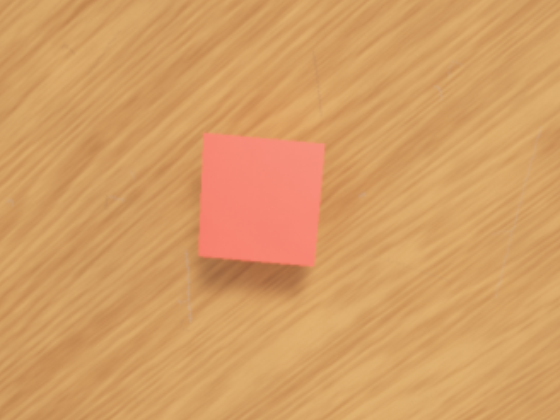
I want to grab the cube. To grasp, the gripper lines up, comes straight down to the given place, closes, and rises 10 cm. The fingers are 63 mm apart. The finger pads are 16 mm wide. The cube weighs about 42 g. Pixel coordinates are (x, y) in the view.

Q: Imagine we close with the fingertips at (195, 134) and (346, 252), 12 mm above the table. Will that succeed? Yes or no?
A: Yes
